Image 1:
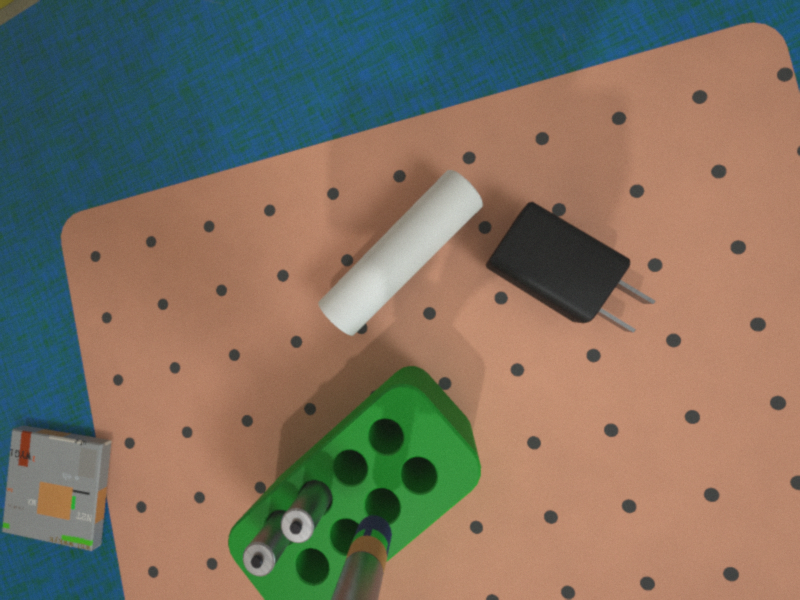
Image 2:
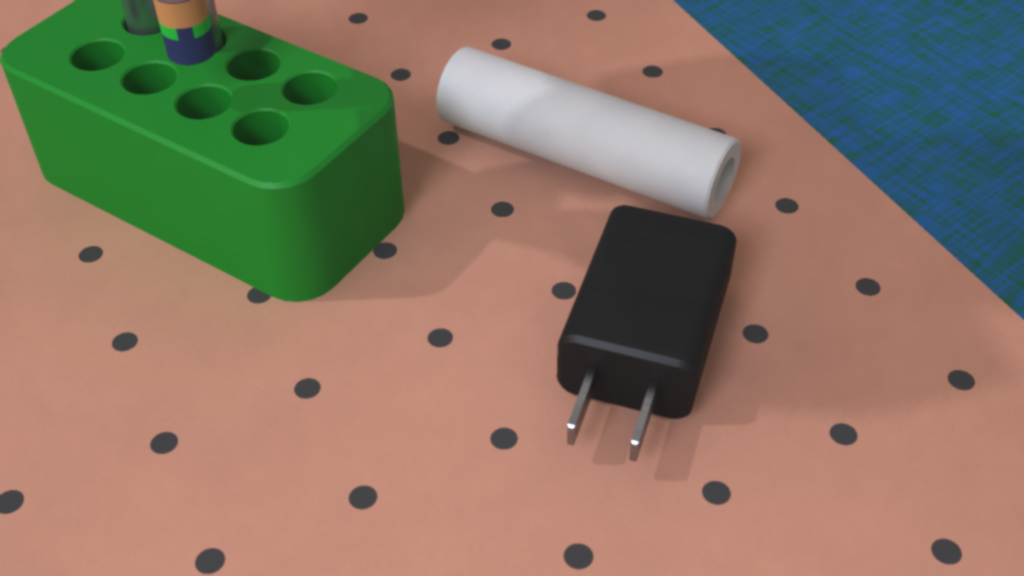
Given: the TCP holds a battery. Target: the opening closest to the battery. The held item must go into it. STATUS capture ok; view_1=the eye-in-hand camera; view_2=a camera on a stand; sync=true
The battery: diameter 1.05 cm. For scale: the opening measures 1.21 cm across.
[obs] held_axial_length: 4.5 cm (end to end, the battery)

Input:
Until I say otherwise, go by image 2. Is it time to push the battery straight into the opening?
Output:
Yes. It's lined up and straight, so push it straight in.
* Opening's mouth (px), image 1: (382, 506)
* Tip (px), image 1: (374, 532)
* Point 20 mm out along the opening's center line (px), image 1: (369, 548)
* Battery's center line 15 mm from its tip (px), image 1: (363, 570)
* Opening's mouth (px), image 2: (203, 101)
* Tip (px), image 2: (192, 52)
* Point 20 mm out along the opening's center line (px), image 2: (185, 24)
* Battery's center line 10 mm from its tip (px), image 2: (182, 12)
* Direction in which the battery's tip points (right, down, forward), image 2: [0.01, 0.69, 0.72]
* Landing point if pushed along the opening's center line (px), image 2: (203, 101)
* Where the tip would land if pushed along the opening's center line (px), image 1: (382, 506)
